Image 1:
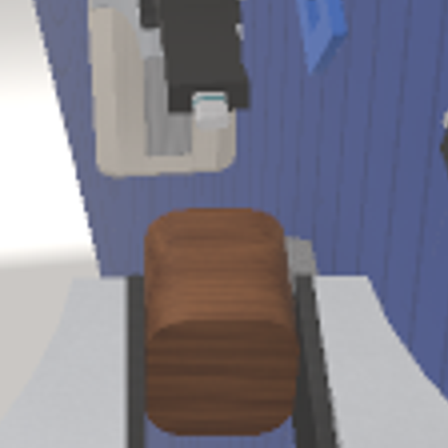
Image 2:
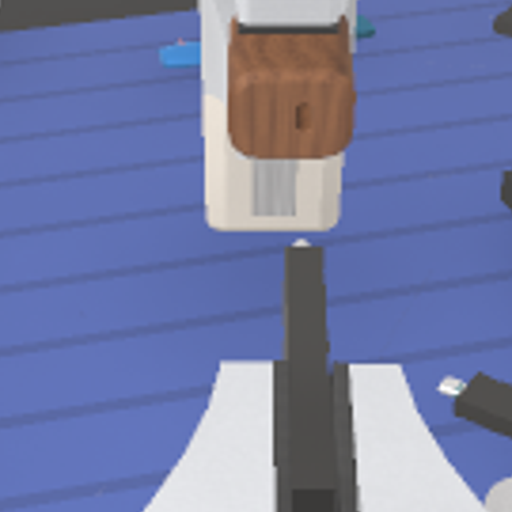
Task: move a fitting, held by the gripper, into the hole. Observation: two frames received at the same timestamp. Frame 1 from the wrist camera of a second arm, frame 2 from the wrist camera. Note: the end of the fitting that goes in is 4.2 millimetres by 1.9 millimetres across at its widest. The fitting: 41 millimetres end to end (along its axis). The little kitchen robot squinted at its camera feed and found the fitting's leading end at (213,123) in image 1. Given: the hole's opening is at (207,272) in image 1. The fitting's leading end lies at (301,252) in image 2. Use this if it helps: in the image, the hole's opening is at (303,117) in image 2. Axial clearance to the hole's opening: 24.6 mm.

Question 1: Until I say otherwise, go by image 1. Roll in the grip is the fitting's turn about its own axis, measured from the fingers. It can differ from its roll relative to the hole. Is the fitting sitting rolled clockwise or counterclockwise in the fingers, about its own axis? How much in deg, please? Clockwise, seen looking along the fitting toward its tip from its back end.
Unclear from this view: somewhere between 16 degrees clockwise and 13 degrees counterclockwise. A closer look or another angle would help.
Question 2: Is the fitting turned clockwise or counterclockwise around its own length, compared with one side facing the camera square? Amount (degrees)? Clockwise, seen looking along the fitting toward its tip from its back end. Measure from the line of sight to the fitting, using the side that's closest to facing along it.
Can't tell exactly from this view: somewhere between 2 degrees counterclockwise and 35 degrees counterclockwise. A closer look or another angle would help.
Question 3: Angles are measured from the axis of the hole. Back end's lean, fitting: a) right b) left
b
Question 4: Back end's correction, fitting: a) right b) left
a
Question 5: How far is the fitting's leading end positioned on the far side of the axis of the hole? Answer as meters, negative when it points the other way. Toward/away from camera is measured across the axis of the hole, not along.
-0.001
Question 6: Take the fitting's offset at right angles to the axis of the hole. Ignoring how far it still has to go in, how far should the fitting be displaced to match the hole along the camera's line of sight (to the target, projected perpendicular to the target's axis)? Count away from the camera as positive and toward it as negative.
+1 mm
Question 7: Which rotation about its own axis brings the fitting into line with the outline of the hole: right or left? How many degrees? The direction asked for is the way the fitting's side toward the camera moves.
Can't tell exactly from this view: probably between 7 degrees left and 22 degrees right. A closer look or another angle would help.
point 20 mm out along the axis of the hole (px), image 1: (200,154)
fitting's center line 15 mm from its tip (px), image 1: (201,50)
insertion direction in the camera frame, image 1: [0.01, 0.66, -0.75]
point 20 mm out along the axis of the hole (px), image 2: (308,216)
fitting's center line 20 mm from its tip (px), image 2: (305,368)
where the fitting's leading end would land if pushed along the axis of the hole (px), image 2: (295,127)
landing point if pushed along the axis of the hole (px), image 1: (223,265)
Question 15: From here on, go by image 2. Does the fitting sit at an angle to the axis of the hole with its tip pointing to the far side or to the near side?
far side
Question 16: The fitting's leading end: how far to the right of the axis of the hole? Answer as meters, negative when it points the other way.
-0.001
